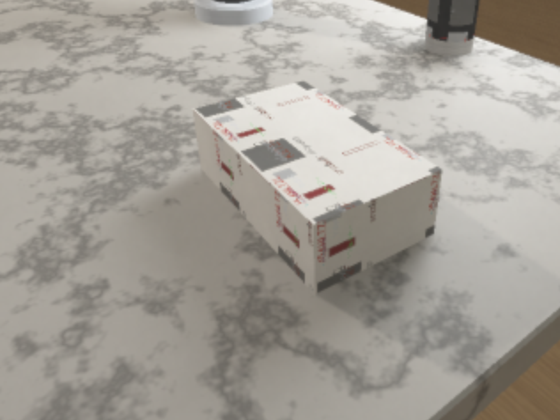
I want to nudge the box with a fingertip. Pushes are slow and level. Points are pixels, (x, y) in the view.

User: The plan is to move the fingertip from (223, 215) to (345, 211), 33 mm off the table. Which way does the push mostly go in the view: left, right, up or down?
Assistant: right

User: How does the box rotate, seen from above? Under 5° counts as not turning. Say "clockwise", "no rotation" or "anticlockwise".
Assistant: anticlockwise
